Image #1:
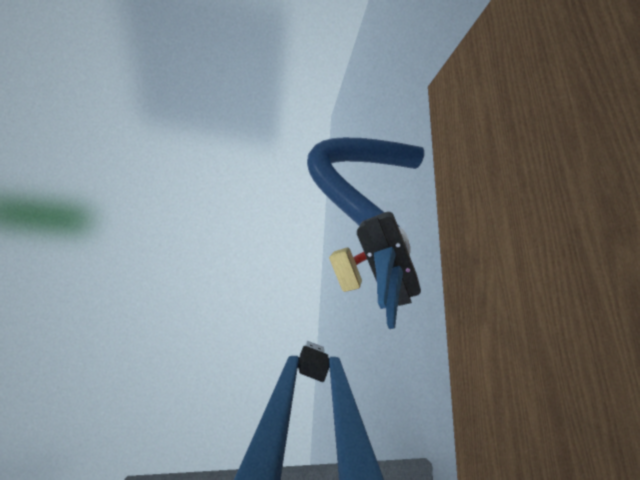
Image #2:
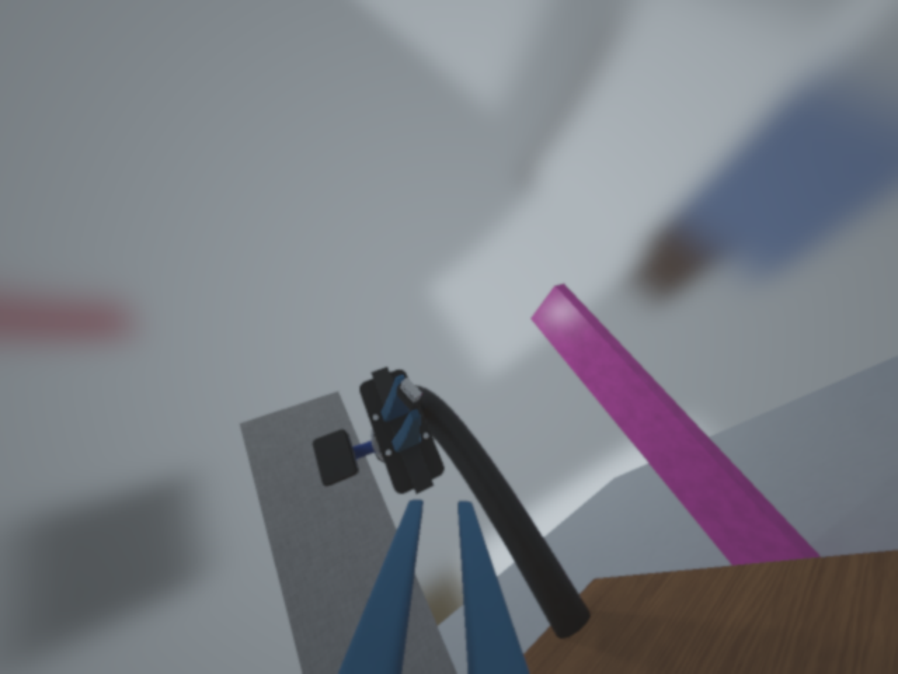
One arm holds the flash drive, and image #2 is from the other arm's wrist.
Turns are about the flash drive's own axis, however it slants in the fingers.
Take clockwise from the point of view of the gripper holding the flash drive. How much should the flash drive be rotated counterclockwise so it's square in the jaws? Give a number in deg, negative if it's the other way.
+19

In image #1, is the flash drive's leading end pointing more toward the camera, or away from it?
Away
